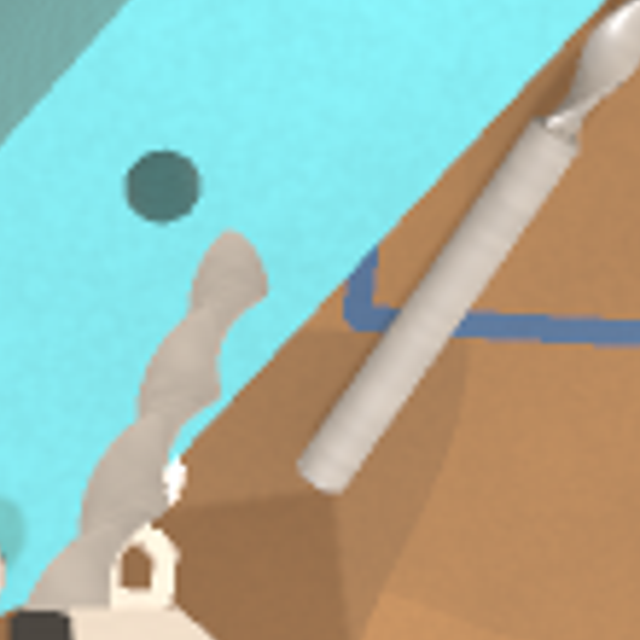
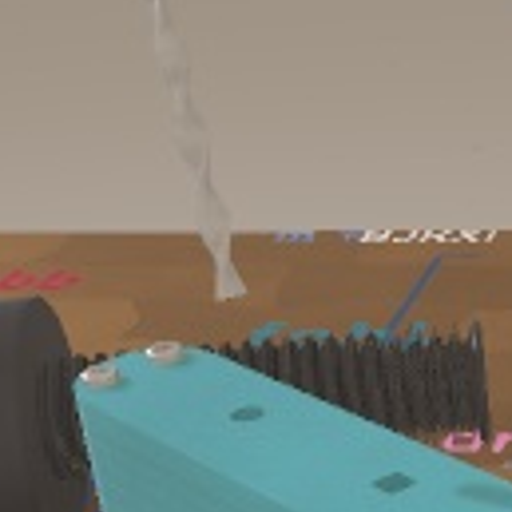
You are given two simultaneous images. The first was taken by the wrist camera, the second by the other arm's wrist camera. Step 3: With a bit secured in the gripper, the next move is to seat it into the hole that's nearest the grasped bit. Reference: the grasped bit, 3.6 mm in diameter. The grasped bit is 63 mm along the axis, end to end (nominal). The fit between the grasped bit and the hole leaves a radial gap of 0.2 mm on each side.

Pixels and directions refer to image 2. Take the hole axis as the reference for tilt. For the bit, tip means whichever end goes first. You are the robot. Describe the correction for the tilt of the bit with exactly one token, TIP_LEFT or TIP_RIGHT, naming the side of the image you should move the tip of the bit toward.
TIP_LEFT

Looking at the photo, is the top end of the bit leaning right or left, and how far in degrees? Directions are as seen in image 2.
Left, 4°

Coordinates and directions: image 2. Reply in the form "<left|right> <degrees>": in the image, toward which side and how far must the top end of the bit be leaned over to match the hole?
right 4

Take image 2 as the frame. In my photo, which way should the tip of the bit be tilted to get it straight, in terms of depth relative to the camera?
Away from the camera

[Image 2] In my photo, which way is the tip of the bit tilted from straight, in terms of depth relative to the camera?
Toward the camera

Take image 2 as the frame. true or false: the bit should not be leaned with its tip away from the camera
false

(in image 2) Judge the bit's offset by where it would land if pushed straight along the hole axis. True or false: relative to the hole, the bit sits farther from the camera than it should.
False

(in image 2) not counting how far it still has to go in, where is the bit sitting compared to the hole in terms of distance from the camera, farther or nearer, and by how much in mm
nearer, 3.0 mm

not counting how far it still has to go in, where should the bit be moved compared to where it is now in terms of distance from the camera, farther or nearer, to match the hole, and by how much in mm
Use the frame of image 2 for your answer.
farther, 3.0 mm
